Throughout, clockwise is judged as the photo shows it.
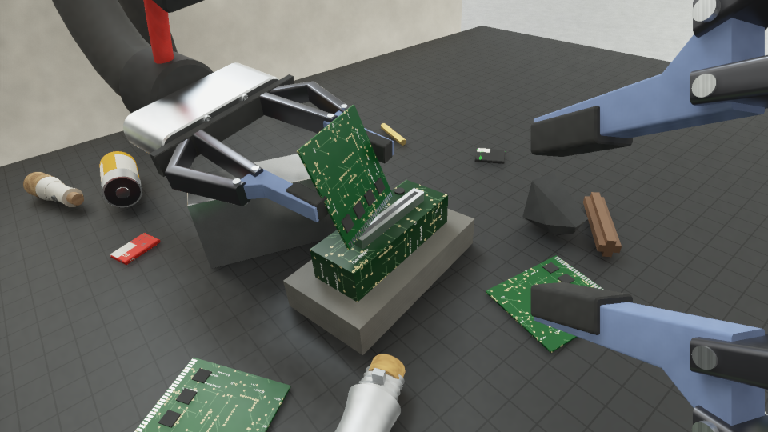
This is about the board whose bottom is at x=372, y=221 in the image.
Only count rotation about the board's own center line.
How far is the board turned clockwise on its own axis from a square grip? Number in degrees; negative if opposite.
-9
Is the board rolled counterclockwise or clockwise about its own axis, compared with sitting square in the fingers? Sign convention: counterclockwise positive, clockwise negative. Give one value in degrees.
+9
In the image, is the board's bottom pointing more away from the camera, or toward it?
away
